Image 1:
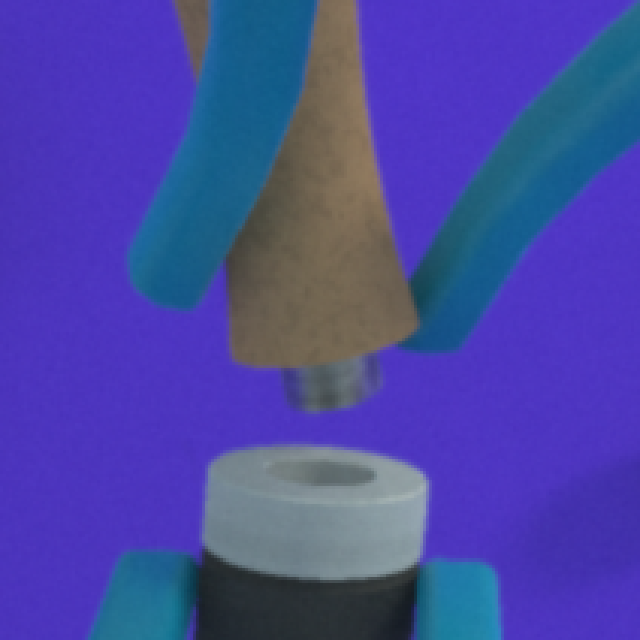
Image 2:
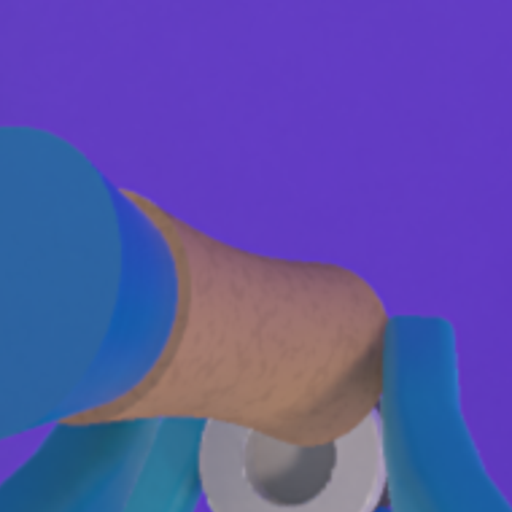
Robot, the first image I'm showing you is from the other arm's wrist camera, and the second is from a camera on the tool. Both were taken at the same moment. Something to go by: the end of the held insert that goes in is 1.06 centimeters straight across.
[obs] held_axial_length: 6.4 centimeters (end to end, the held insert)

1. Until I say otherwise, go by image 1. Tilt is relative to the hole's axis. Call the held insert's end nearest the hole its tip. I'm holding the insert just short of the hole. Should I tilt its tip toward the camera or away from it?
Toward the camera.
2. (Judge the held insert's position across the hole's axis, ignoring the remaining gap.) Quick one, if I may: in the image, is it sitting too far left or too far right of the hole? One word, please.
right
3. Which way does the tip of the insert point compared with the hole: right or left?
Right
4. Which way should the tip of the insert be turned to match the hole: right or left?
Left
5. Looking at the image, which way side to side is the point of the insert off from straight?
Right
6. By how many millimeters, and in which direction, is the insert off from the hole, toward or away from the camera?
12.4 mm away from the camera
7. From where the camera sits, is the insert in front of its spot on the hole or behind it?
behind
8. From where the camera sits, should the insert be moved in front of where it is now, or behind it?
in front
